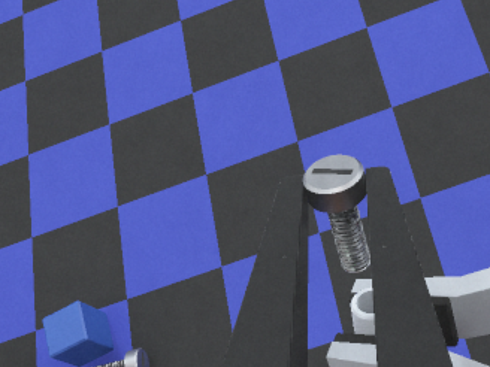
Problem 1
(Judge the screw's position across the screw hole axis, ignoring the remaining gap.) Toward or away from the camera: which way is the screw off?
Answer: Toward the camera

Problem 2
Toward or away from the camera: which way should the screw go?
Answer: Away from the camera

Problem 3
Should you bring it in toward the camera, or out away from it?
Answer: Out away from it

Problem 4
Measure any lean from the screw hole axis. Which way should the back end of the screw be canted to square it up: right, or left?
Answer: It should be canted right.

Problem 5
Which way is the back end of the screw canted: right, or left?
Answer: It's canted left.

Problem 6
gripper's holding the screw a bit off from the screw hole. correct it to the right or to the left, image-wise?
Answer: to the right

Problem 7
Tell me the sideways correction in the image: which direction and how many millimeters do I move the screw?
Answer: Right, 2 mm

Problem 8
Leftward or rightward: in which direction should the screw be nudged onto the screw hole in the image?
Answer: Rightward
